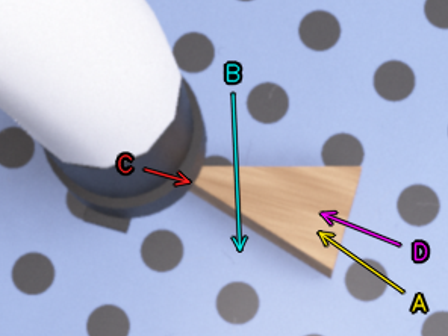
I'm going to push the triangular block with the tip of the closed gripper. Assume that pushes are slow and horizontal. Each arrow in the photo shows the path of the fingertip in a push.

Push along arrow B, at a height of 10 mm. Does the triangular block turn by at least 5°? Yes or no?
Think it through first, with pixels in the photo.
The push goes from (233, 93) to (239, 249).
In the photo, it goes mostly down.
The center of mass is at (287, 208).
The push's line passes left of the center of mass.
Pushing down, left of the center of mass, turns it counterclockwise.
Answer: Yes
